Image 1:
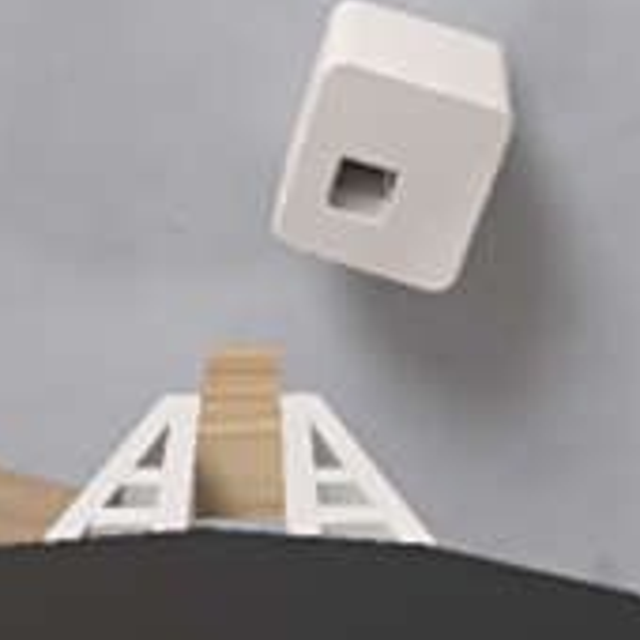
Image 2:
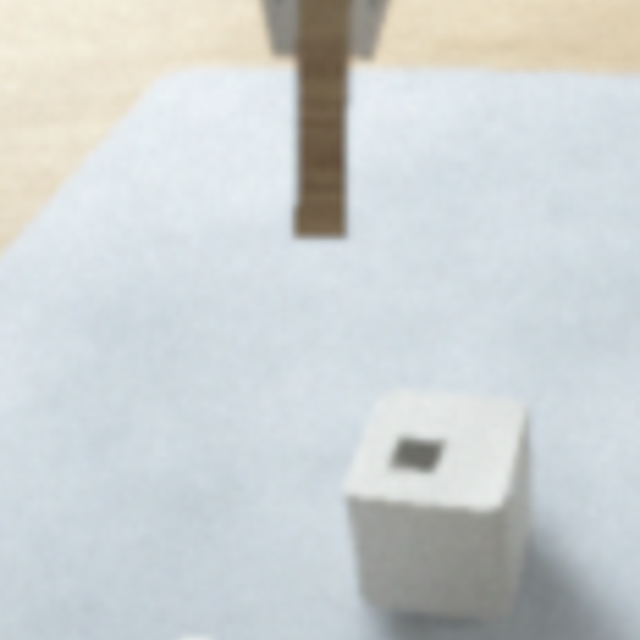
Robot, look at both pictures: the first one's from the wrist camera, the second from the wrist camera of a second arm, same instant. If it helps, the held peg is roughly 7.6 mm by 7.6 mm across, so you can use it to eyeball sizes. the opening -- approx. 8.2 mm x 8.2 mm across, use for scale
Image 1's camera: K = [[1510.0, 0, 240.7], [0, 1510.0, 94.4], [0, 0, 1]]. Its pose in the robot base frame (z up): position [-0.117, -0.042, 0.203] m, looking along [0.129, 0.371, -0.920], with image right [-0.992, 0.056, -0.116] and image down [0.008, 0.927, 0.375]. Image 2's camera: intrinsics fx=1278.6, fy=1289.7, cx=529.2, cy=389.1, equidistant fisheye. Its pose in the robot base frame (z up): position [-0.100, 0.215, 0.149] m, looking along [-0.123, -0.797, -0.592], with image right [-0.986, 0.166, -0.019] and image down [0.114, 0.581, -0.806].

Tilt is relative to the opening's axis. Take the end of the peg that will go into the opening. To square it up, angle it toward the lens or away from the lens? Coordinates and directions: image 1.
Toward the lens

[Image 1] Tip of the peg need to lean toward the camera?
Yes

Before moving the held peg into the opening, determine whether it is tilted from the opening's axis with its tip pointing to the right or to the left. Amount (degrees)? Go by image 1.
3° left

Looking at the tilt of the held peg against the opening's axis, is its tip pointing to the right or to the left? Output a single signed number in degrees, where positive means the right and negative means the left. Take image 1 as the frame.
-3

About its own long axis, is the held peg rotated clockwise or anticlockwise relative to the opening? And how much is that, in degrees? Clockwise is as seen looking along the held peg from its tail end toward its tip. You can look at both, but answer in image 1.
18° anticlockwise

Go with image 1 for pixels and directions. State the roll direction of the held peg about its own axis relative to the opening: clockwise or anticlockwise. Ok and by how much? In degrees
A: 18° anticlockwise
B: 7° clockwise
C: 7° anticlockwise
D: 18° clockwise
A

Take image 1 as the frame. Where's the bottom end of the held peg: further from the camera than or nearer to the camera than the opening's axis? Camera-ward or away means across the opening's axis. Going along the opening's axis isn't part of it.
further

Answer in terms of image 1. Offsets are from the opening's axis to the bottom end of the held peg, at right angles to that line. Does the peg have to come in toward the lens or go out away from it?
in
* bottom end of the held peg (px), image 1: x=243, y=380
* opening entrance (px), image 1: x=361, y=190
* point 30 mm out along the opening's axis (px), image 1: x=351, y=299
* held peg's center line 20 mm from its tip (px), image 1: x=242, y=424
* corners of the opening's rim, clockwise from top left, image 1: x=342, y=156, x=399, y=173, x=381, y=224, x=325, y=207
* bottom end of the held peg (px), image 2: x=320, y=235
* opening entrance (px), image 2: x=417, y=454
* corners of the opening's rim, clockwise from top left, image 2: x=399, y=437, x=446, y=441, x=435, y=472, x=387, y=468
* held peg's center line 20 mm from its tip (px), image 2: x=322, y=97
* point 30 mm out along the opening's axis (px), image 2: x=403, y=302
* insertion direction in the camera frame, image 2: [0.02, 0.81, 0.59]
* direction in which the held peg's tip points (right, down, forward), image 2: [-0.04, 0.97, 0.26]
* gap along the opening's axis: 44.5 mm
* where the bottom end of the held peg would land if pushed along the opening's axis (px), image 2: x=350, y=471
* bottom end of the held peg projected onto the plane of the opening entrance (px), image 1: x=280, y=205

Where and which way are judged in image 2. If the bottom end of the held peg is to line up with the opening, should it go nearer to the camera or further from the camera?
further

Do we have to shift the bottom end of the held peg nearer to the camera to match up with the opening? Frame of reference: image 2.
no
